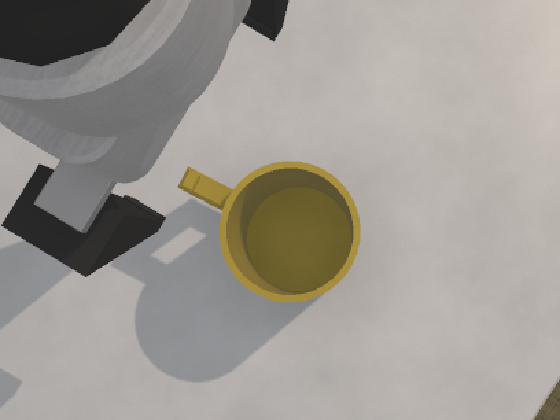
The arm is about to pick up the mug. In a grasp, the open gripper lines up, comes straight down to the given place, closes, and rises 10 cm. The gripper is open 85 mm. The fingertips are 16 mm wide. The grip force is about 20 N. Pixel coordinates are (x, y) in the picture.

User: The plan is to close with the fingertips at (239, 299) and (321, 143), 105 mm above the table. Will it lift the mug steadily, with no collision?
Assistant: No
